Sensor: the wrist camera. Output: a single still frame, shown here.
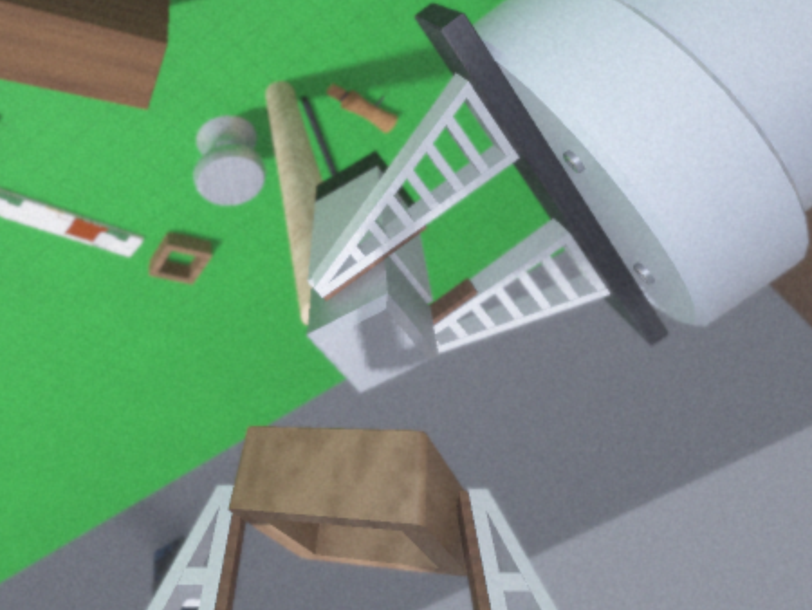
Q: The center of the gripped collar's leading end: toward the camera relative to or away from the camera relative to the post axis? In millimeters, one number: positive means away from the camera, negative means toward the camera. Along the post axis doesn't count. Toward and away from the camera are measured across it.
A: -5.1

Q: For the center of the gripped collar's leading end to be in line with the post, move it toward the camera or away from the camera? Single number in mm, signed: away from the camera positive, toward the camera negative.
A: 5.1

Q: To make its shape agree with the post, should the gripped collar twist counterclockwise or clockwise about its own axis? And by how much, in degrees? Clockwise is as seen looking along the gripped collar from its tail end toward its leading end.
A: counterclockwise, 15.8 deg

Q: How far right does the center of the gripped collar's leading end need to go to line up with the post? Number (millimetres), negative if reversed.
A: 3.3

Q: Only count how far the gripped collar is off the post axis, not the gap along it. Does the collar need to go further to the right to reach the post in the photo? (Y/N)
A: Y

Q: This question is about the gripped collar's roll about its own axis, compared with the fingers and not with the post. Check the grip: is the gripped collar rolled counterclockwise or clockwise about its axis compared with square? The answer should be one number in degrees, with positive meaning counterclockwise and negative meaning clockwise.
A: 19.5

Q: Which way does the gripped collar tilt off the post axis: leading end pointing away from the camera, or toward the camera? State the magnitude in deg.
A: toward, 18.7 deg

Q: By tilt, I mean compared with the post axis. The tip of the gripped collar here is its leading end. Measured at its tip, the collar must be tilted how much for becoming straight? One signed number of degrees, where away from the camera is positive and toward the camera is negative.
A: +18.7°

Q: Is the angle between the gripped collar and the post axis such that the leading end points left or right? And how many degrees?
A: right, 8.0 deg

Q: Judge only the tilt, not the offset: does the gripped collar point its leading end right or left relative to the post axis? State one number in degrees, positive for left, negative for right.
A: -8.0

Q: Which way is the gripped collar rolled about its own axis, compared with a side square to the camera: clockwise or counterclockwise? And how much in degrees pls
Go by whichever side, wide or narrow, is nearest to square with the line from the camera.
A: counterclockwise, 20.7 deg

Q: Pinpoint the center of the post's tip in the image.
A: (373, 352)

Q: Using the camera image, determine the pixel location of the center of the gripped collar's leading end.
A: (361, 461)

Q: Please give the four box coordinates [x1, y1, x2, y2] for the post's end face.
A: [318, 309, 428, 391]

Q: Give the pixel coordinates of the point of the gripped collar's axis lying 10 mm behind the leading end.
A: (354, 529)

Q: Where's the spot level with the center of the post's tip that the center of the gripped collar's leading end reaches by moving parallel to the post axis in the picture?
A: (358, 335)

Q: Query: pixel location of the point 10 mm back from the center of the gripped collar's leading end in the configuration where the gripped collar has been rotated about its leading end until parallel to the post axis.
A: (362, 521)

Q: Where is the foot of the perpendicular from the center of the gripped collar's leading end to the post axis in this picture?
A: (380, 479)

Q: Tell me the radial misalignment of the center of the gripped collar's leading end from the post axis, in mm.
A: 6.0 mm

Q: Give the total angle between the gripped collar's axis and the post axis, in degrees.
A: 20.3 deg
